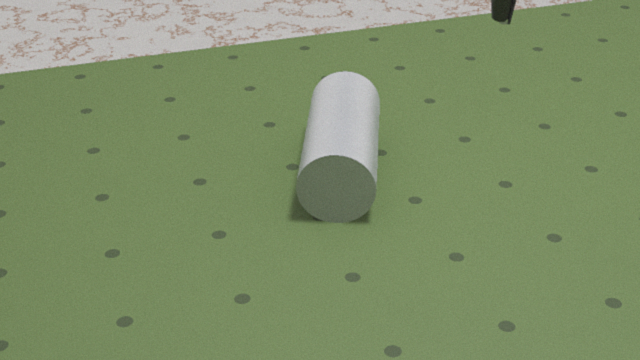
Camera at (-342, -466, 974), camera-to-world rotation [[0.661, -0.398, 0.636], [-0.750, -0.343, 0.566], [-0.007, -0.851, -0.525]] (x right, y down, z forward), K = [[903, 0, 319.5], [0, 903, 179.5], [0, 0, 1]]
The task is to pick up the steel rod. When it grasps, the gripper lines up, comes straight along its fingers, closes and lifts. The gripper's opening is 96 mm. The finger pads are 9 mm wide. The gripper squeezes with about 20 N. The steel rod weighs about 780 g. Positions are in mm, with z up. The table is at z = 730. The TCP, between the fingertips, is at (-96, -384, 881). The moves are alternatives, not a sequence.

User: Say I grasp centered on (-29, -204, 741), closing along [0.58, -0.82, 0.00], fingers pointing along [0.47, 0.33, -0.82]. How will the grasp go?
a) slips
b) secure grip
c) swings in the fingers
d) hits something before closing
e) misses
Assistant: b

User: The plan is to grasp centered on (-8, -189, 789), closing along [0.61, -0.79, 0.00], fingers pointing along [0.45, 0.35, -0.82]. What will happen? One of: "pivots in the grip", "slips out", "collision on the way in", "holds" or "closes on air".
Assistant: closes on air

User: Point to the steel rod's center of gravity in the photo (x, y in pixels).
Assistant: (341, 142)

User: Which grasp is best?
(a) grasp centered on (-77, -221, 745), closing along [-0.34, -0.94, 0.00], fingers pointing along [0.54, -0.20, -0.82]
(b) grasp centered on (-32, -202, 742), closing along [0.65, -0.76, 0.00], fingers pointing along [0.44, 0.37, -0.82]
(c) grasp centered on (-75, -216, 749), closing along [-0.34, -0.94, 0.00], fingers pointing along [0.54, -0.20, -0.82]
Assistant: (b)

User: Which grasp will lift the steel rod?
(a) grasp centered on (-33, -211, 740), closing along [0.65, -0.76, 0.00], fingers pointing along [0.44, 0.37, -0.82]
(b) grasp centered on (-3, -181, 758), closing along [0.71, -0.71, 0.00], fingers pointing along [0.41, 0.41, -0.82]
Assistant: (a)

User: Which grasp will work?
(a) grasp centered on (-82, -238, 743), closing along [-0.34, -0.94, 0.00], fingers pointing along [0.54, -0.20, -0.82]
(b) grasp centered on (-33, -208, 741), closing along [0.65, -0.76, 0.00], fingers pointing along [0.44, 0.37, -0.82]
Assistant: (b)

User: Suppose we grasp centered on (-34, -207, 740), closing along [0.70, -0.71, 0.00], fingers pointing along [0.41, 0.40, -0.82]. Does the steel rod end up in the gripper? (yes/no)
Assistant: yes

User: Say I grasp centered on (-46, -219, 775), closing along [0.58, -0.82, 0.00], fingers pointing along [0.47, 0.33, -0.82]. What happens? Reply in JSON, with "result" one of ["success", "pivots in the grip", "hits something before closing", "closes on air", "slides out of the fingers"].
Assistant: {"result": "closes on air"}

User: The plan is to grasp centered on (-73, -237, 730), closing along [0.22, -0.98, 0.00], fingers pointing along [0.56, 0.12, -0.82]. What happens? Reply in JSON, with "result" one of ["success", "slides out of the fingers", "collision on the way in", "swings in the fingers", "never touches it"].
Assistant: {"result": "collision on the way in"}
